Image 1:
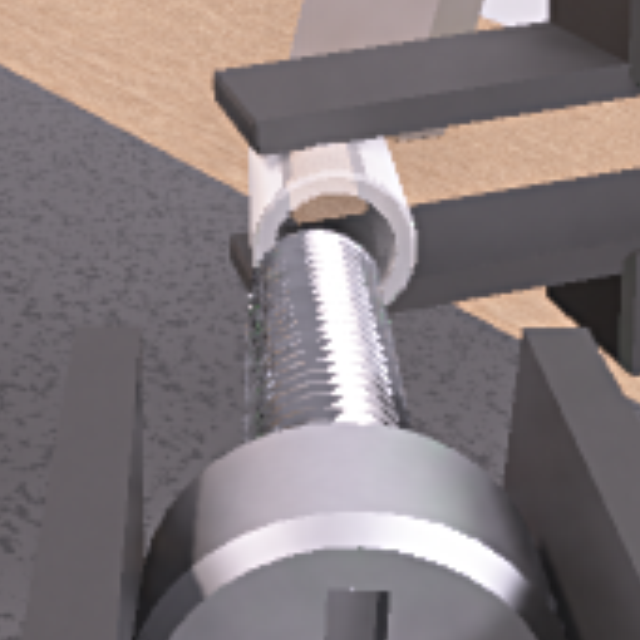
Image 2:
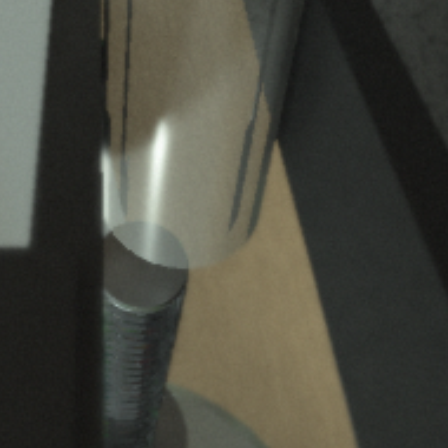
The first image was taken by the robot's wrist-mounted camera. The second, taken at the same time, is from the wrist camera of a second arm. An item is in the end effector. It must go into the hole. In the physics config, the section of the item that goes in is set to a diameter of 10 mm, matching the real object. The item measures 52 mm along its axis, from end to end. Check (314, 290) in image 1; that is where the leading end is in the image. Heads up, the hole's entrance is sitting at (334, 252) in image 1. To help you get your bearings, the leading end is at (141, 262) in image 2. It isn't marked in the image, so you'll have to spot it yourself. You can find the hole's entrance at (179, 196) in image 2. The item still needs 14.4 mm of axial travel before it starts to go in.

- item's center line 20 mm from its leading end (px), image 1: (324, 402)
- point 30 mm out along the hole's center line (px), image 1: (364, 415)
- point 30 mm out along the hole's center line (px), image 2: (160, 361)
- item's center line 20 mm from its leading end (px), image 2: (126, 356)
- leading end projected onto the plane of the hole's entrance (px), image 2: (147, 174)
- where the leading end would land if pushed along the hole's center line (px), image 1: (305, 224)
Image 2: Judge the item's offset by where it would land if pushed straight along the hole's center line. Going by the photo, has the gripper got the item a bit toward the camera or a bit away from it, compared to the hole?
A bit away from the camera, 1.9 mm.
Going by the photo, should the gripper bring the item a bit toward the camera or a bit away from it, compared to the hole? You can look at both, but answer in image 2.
A bit toward the camera, 1.9 mm.
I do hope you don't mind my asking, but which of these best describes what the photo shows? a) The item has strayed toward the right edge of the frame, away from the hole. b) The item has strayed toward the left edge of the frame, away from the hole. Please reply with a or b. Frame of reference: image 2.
b
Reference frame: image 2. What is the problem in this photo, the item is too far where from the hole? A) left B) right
A
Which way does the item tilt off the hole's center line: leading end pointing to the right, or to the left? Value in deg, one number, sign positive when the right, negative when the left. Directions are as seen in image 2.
2.4
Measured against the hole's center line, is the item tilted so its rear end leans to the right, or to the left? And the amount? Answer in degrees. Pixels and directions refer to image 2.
2.4 degrees left
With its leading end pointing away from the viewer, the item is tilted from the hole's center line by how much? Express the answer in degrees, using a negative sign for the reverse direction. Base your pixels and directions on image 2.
-0.9
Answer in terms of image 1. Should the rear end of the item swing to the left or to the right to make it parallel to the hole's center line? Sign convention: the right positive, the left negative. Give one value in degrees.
1.1
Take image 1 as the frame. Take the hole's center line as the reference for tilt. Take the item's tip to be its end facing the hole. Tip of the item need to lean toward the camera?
Yes
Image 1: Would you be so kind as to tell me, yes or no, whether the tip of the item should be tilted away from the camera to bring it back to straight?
No
